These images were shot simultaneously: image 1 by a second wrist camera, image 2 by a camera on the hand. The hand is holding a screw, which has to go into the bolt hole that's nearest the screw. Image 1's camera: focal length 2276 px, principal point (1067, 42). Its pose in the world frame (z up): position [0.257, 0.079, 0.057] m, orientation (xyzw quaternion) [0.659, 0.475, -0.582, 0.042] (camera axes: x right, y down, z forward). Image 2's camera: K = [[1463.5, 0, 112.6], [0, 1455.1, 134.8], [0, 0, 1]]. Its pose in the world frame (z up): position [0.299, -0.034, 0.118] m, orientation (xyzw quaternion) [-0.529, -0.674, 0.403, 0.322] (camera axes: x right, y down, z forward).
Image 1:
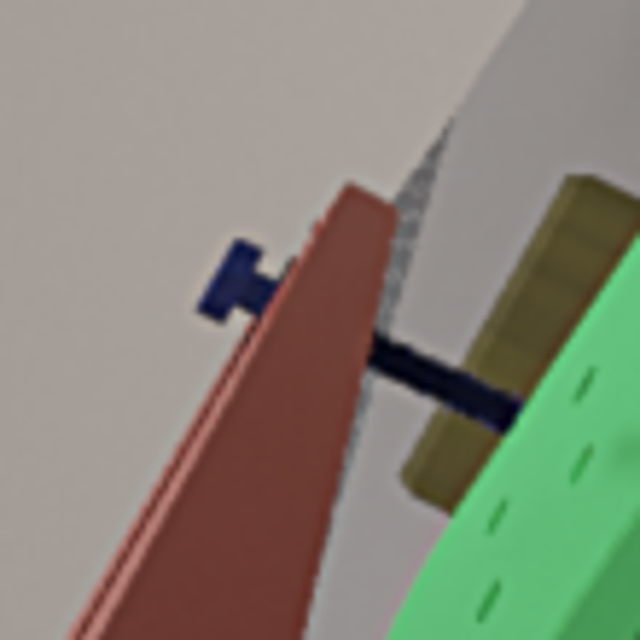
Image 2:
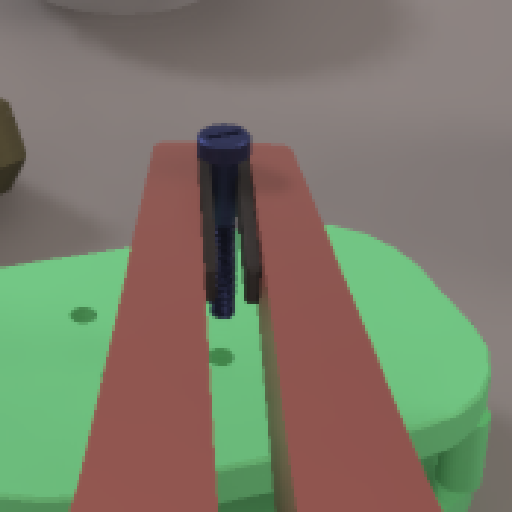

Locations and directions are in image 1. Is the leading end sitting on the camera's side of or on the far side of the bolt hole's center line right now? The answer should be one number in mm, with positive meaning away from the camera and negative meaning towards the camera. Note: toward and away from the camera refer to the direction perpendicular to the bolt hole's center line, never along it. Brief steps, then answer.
Image 1: leading end at (516, 419), bolt hole at (581, 463)
Image 2: leading end at (222, 312), bolt hole at (220, 356)
Let g be the gap along the axis, d the offset away from image 1's camera, and s the offset downward in image 1
s ≈ -0.6 mm
In image 1 it looks 5.4 mm out along the axis: 0.97 g + 0.23 d = 5.4
In image 2 it looks 0.0 mm across the axis (right is positive): -0.73 d - 0.68 s = 0.0
Solving: g = 5.4 mm, d = 0.6 mm
Answer: 0.6
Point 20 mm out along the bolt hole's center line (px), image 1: (320, 331)
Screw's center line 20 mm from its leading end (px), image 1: (246, 289)
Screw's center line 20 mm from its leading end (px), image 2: (223, 153)
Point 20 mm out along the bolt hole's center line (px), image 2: (228, 204)
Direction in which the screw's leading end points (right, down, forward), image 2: [0.03, 0.89, 0.45]
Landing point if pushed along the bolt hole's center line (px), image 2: (220, 352)
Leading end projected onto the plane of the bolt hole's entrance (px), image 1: (584, 453)
